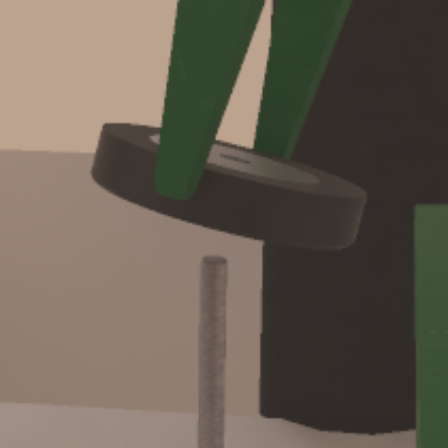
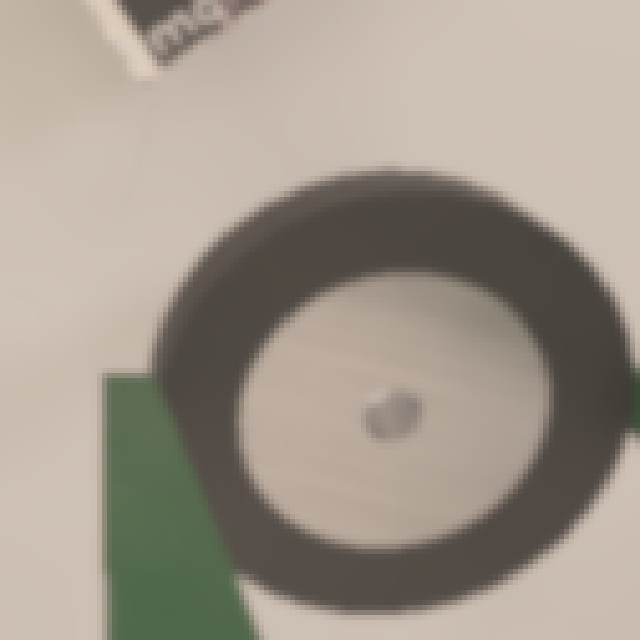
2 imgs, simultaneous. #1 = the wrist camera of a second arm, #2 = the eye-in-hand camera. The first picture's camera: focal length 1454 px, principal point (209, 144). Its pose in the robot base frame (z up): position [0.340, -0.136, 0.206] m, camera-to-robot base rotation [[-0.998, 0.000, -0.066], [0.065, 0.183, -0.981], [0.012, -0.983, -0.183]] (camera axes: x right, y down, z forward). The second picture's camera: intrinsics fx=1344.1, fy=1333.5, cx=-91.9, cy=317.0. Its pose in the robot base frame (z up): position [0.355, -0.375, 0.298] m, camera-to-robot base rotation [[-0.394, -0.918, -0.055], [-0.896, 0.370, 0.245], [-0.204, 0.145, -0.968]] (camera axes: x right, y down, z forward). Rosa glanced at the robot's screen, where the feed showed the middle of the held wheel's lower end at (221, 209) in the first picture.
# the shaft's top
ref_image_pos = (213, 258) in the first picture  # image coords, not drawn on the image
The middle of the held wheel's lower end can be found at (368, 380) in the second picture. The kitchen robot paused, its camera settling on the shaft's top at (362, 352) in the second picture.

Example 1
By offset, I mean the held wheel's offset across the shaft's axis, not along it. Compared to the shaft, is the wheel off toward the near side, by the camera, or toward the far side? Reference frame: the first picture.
Toward the near side, 1 mm.
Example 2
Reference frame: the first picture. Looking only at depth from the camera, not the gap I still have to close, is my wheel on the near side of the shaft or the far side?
It's on the near side.
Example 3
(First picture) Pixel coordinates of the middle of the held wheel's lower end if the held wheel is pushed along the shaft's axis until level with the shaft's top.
(220, 259)
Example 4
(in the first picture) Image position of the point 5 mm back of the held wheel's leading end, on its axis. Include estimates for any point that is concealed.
(228, 182)
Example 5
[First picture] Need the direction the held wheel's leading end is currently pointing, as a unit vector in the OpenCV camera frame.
[-0.25, 0.96, 0.11]
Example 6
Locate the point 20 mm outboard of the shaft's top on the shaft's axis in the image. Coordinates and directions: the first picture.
(214, 146)
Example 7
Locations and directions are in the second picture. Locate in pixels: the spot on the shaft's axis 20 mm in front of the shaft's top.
(387, 386)
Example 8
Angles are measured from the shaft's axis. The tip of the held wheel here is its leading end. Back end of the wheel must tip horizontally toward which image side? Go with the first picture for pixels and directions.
Left
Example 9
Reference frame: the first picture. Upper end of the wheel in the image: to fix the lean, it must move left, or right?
left
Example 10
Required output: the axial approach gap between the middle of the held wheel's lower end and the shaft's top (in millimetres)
9
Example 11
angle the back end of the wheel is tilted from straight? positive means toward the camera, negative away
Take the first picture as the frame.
-4°
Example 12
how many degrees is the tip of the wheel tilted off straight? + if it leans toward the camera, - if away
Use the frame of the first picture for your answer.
+4°
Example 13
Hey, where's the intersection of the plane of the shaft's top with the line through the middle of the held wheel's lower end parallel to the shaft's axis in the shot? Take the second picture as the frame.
(358, 365)
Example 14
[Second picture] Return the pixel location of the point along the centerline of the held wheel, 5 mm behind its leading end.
(381, 399)
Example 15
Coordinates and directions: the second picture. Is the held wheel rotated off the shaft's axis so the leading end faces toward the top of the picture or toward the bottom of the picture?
Up
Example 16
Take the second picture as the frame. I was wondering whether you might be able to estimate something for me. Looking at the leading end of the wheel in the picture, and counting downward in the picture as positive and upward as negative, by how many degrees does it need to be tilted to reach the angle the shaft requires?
+12°
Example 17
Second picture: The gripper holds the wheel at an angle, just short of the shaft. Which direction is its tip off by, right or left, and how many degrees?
Left, 8 degrees
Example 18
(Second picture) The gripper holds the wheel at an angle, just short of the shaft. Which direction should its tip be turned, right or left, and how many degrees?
Right, 8 degrees
